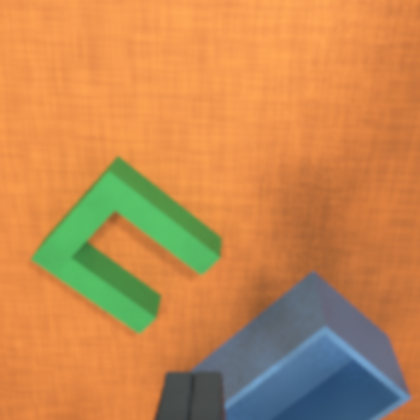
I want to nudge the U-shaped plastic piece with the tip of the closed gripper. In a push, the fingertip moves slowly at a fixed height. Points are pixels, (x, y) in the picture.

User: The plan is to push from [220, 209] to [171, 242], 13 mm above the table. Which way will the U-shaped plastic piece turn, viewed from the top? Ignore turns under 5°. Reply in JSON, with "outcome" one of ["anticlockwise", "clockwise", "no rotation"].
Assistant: {"outcome": "clockwise"}

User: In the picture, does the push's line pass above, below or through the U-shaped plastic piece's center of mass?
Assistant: Below it

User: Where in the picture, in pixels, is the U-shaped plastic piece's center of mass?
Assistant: [120, 241]

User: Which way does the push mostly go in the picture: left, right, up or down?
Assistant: left
